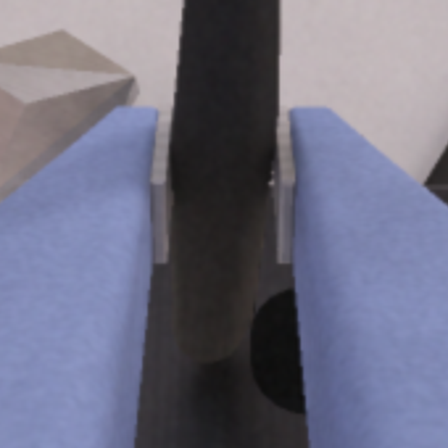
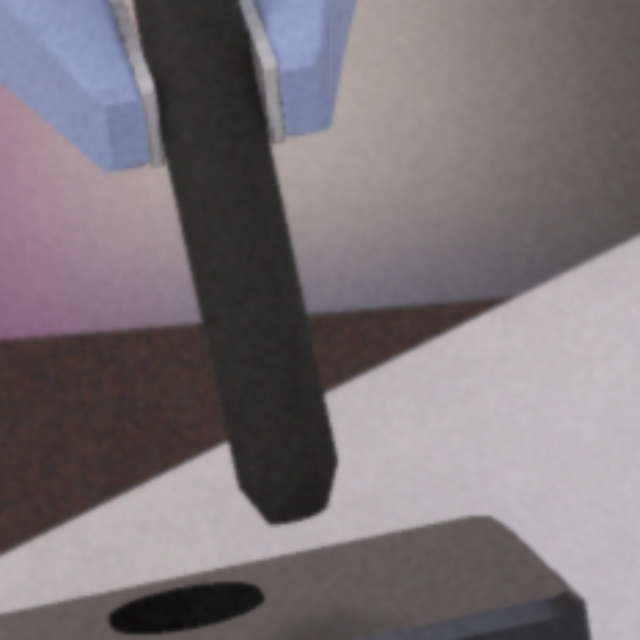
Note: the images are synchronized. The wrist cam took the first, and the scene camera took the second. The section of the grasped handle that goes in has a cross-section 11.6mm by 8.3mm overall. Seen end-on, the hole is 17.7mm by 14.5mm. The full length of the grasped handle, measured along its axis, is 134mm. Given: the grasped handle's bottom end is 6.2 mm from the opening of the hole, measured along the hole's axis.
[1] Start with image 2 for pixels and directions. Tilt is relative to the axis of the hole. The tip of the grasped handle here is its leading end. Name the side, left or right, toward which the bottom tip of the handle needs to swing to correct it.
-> left
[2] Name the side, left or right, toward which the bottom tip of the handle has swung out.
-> right
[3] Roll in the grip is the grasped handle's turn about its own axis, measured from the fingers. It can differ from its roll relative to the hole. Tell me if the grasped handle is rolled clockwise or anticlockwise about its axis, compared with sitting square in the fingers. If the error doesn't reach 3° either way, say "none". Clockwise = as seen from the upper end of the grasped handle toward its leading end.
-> clockwise
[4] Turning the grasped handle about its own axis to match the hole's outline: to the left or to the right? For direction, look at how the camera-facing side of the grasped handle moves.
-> right
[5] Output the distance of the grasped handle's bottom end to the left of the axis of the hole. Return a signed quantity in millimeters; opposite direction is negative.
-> -11.8
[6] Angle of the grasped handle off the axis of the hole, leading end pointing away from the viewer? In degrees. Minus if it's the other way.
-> -3
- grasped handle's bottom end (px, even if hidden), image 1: [213, 332]
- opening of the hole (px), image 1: [306, 348]
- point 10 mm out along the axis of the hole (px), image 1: [311, 311]
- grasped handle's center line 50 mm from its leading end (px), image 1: [226, 98]
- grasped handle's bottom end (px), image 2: [297, 515]
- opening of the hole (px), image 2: [185, 607]
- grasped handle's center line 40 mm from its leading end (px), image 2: [204, 87]
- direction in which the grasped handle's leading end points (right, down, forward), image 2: [0.21, 0.95, 0.22]
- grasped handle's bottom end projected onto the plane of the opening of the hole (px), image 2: [309, 579]
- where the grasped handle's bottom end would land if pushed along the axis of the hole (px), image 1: [213, 354]
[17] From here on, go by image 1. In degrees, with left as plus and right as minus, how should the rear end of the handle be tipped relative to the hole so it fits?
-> +2°
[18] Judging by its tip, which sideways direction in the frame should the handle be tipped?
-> Right
